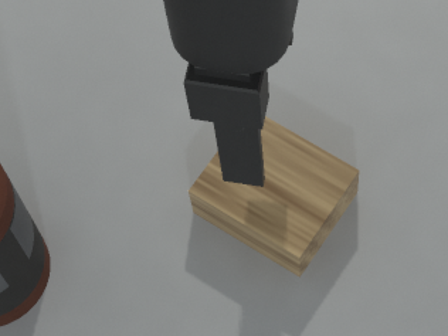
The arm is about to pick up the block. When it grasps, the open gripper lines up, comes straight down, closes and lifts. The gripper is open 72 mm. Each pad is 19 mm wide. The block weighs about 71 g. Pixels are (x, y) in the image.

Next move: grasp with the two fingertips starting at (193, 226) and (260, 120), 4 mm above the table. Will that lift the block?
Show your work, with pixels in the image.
Way in: clear.
The fingers overlap it by 25 mm from their tips.
Width at the pads: 58 mm
Once gripped, the pads press on it head-on.
Weight: about 71 g
Center of mass: (274, 191), 31 mm horizontally from the middle of where it's gripped
The pads can hold that.
Answer: Yes.
